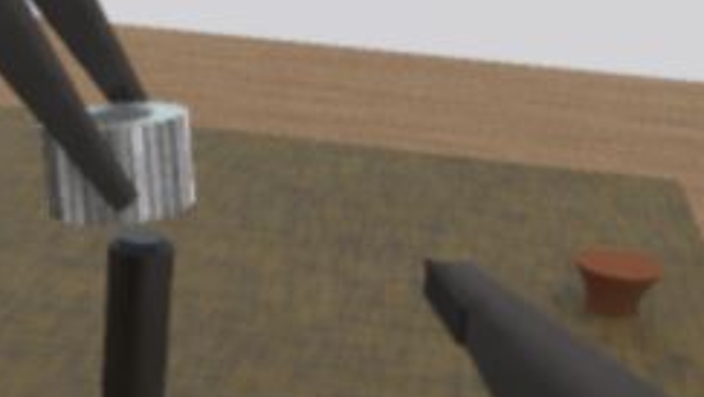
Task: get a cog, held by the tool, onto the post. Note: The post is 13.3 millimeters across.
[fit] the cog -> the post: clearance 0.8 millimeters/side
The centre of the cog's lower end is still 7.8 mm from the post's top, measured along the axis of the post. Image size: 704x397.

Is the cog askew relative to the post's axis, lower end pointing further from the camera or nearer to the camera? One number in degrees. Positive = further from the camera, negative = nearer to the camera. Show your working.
If it were straight, the cog would be seen about 72° from end-on
It's seen about 76° from end-on
Its tail end leans 76 - 72 = 4° further from the camera, so its lower end points nearer to the camera
=> -4
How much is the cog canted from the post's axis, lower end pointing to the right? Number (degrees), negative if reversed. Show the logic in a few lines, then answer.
Lower end at (122, 206)
10 mm back along its center line: (116, 154)
If it were straight, that would be at (124, 155)
The difference has a component of 7.6 px to the left
At about 5.37 px/mm, that's 7.6 / 5.37 = 1.4 mm
Its tail end leans asin(1.4 / 10) = 8° that way, so its lower end points to the right
=> 8
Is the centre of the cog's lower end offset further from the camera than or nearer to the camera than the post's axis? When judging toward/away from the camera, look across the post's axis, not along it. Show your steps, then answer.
Lower end at (122, 206), post at (141, 235)
Gap along the axis ≈ 7.8 mm
Pushed straight on, it lands at (120, 245)
Its miss has a component of 11.2 px nearer to the camera
Scale that way ≈ 1.74 px/mm
Offset = 11.2 / 1.74 = 6.4 mm
=> Nearer
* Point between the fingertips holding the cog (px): (147, 180)
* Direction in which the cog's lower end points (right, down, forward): [0.09, 0.94, 0.34]
